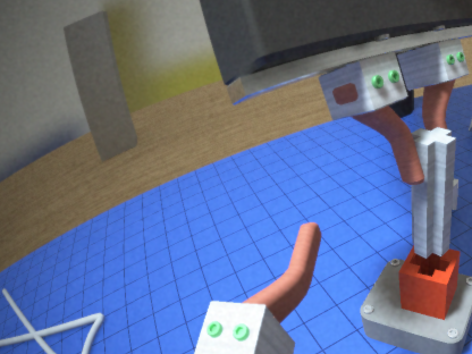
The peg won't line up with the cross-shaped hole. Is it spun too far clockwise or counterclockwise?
It's spun 16° too far clockwise.
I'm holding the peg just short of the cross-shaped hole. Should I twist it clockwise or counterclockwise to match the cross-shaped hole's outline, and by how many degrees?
Counterclockwise, 16 degrees.
